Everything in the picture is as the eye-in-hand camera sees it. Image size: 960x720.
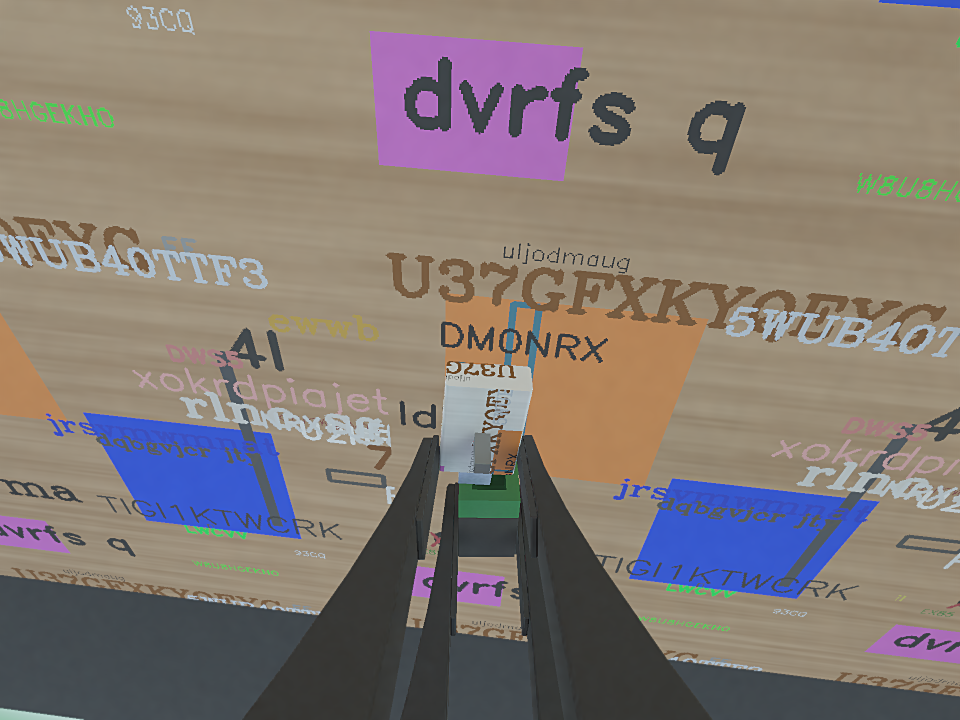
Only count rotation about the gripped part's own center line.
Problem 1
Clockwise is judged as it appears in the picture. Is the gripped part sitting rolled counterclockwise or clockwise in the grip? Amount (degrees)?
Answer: 0 degrees
